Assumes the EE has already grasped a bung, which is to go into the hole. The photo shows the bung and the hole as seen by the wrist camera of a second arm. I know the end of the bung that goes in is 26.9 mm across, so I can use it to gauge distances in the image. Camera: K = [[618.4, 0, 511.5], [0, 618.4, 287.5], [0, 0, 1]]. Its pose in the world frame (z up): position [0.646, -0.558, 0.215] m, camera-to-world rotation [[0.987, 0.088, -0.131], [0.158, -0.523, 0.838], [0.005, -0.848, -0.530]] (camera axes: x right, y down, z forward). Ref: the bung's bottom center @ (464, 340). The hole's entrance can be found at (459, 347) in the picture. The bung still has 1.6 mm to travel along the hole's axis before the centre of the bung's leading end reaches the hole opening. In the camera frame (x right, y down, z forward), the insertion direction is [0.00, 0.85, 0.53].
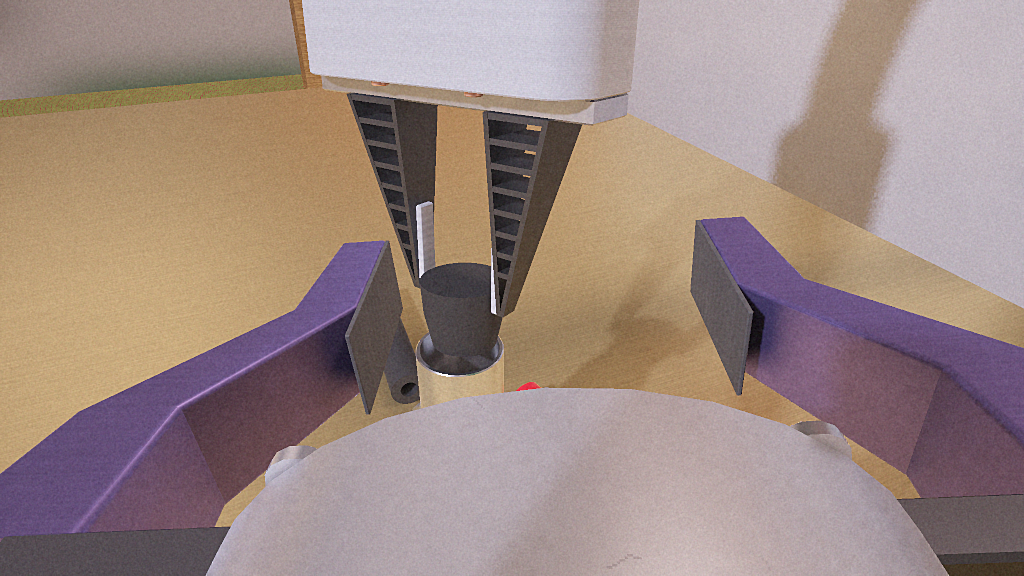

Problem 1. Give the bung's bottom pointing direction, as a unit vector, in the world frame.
[0.01, -0.13, -0.99]
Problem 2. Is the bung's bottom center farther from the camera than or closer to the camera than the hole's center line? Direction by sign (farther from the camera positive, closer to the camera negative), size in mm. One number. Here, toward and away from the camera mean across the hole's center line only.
1.9
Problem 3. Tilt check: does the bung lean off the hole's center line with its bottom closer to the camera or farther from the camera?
closer
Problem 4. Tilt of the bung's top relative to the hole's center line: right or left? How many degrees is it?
right, 1 degree
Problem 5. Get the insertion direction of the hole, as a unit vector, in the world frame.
[0.00, 0.00, -1.00]
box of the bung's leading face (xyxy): [432, 325, 496, 356]
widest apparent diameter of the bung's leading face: 64 px
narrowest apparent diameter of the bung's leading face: 32 px
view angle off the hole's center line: 53 degrees
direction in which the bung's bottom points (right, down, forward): [-0.01, 0.91, 0.42]
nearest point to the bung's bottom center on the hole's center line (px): (459, 343)
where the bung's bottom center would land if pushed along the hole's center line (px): (464, 343)
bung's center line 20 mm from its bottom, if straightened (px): (462, 290)
